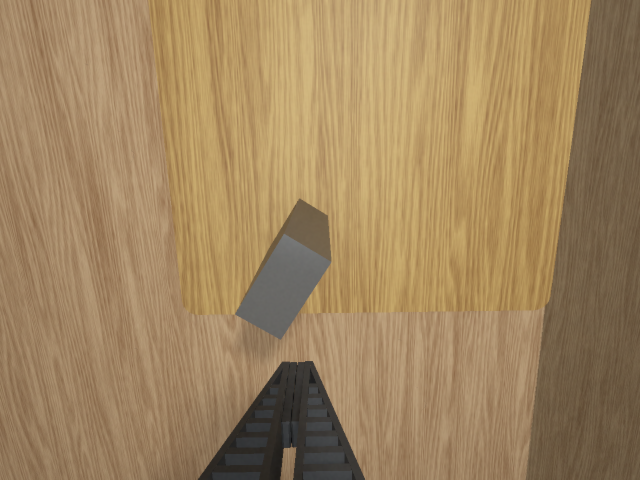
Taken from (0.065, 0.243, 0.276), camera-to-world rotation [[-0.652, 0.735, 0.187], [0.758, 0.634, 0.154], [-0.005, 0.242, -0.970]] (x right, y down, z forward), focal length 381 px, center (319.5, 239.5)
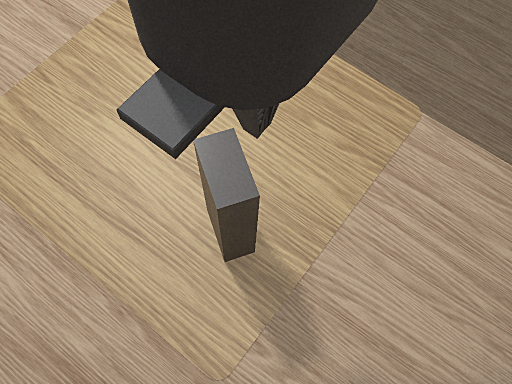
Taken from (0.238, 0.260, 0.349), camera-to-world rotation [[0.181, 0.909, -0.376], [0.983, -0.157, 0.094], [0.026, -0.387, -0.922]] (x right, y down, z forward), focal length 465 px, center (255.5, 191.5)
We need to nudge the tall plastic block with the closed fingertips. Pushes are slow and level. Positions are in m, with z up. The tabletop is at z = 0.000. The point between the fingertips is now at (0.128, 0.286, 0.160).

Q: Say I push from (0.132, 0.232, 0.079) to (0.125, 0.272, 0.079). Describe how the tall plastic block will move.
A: It starts to tip over.
